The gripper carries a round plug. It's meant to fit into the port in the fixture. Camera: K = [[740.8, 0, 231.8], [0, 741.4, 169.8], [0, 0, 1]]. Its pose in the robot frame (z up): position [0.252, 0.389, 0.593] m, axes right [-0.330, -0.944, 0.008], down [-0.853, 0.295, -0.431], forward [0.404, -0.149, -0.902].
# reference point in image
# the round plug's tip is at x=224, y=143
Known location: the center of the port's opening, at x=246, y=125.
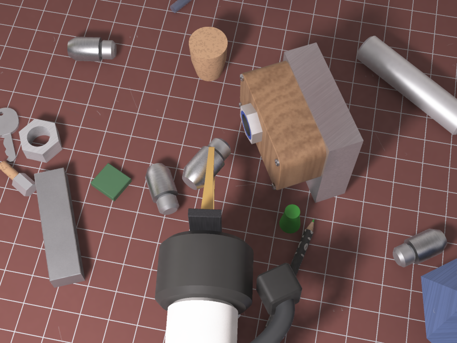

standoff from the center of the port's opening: 22.0 mm
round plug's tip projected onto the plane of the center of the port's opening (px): x=250, y=135

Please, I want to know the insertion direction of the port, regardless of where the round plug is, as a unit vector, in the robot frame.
[0.00, -1.00, 0.00]

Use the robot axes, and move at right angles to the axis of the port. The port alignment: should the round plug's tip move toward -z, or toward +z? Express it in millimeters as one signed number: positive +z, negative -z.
+0.9

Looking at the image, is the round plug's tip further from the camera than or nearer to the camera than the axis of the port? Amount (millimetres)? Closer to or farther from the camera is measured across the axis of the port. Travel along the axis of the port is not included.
Hard to tell from this view: somewhere between 13.0 mm nearer and 6.0 mm further. A closer look or another angle would help.
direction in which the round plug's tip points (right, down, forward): [0.61, -0.71, 0.36]

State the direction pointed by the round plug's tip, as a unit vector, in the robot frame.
[0.55, -0.84, -0.02]

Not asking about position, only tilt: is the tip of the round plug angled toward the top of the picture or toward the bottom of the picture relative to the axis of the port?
up
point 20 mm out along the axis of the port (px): x=222, y=132

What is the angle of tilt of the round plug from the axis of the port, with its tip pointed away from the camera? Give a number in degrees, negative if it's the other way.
+17
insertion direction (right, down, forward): [0.94, -0.29, 0.15]
